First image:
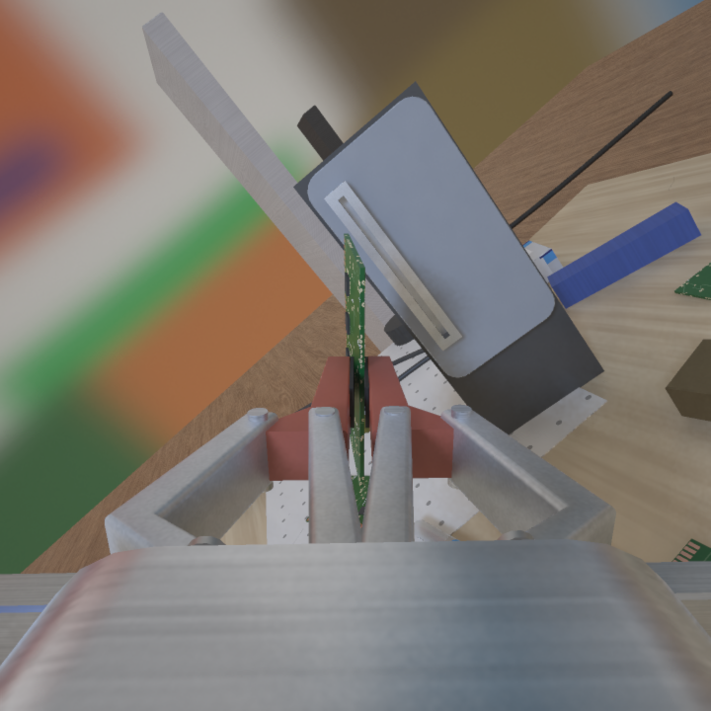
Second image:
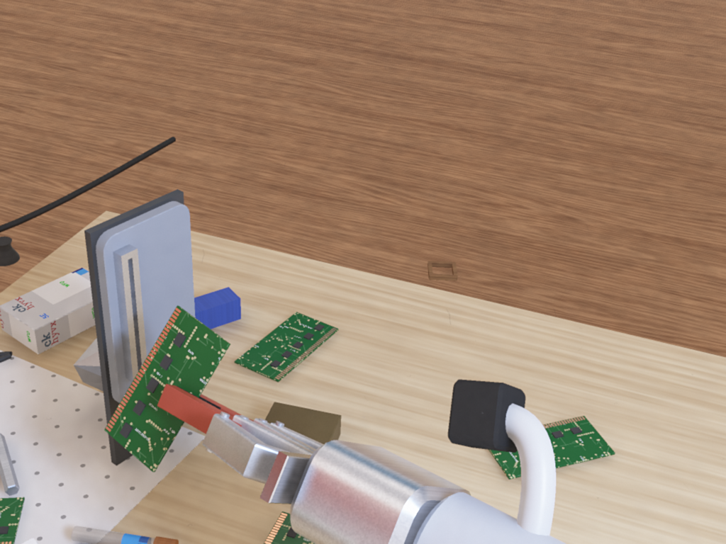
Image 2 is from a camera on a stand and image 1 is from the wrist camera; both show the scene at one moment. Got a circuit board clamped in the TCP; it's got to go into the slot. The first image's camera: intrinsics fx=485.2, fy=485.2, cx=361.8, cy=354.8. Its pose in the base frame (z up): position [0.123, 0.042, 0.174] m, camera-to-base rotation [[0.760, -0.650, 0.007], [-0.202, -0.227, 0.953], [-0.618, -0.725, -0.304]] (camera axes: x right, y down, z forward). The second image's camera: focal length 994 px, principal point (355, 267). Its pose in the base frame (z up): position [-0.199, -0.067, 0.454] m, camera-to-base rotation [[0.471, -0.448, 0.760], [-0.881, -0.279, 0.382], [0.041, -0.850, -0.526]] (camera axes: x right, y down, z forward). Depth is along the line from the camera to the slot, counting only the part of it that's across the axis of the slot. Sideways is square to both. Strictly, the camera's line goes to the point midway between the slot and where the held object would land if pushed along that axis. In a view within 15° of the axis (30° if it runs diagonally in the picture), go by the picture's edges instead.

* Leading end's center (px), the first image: (347, 336)
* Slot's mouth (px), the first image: (397, 271)
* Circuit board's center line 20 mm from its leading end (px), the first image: (354, 361)
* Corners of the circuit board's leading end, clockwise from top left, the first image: (343, 238), (348, 238), (350, 417), (346, 418)
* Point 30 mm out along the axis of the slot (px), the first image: (406, 285)
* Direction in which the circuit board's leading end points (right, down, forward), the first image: [-0.14, -0.46, 0.88]
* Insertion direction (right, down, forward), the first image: [-0.05, -0.35, 0.94]
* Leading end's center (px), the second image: (141, 367)
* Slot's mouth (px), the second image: (135, 318)
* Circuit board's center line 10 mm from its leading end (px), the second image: (153, 378)
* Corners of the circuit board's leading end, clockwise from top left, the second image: (175, 307), (177, 308), (107, 427), (105, 427)
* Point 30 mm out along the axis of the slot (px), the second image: (171, 338)
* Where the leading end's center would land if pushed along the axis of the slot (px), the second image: (94, 338)
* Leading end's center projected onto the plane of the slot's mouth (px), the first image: (345, 309)

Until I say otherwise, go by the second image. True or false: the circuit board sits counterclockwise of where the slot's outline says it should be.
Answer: False.

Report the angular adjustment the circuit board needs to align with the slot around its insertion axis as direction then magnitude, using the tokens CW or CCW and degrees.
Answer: CCW 38

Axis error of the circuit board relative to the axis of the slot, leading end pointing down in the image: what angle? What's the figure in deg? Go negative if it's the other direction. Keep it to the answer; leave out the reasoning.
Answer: -6

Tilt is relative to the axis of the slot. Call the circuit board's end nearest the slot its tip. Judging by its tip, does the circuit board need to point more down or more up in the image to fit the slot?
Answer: down

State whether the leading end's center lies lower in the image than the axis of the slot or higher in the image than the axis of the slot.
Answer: Lower

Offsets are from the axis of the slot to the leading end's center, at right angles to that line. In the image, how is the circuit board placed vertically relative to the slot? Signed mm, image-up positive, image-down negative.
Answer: -21.6 mm

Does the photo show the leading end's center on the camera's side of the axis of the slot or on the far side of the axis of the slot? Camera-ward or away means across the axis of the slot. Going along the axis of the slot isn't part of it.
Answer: Camera's side

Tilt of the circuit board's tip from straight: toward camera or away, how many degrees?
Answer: Toward, 6°

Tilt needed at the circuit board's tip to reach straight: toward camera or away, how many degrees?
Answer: Away, 6°

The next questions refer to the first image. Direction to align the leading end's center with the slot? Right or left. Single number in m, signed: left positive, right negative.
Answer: -0.0231

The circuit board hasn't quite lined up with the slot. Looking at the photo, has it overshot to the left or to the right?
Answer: It has overshot to the left.
